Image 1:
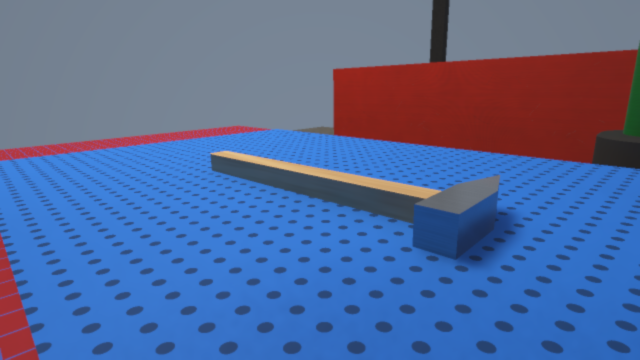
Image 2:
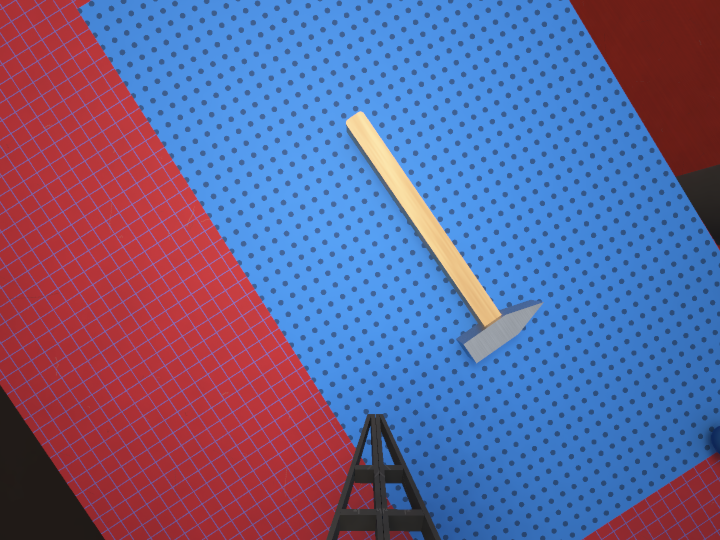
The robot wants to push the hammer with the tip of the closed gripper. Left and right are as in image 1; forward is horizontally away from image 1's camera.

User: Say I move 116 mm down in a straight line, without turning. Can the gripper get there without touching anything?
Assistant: Yes.
